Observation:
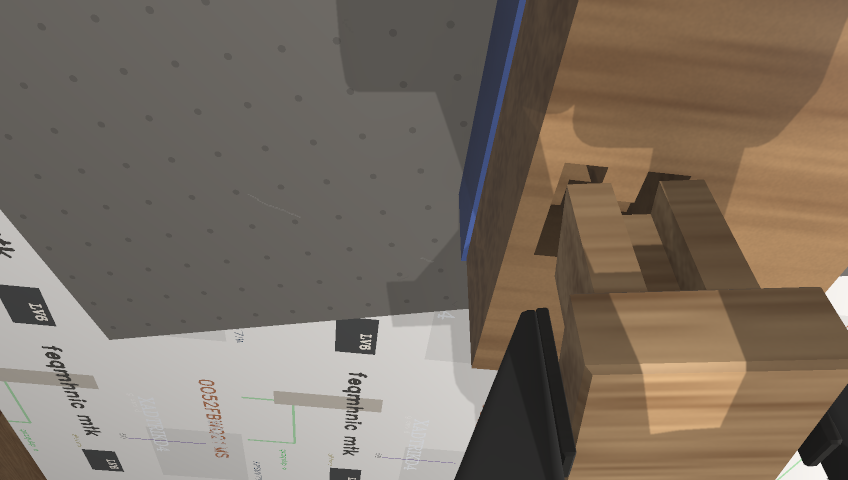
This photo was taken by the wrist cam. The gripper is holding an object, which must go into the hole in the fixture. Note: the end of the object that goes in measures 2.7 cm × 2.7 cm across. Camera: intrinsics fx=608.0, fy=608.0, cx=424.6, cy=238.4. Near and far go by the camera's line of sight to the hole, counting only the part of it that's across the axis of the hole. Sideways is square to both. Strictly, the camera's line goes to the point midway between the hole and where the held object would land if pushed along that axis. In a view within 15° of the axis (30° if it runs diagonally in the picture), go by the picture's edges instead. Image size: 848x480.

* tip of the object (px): (623, 231)
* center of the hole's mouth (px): (607, 217)
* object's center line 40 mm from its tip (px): (677, 394)
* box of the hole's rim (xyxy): [534, 164, 690, 264]
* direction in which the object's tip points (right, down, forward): [0.01, -0.69, 0.73]
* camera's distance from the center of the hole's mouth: 14.5 cm
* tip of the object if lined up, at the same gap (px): (615, 243)
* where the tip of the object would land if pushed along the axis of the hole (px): (615, 206)
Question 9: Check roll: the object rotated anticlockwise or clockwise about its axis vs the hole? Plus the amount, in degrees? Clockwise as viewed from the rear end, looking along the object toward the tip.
anticlockwise, 10 degrees
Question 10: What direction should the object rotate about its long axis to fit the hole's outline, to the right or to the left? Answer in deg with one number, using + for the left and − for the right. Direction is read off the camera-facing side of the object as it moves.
-10
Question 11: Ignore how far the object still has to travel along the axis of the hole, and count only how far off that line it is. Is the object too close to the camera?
Yes.
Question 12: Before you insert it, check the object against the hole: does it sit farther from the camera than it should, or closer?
Closer
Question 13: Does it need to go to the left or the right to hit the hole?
left
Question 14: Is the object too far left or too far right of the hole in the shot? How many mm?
Right, 2.4 mm
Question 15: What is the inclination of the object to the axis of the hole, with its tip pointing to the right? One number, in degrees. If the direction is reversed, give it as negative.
0
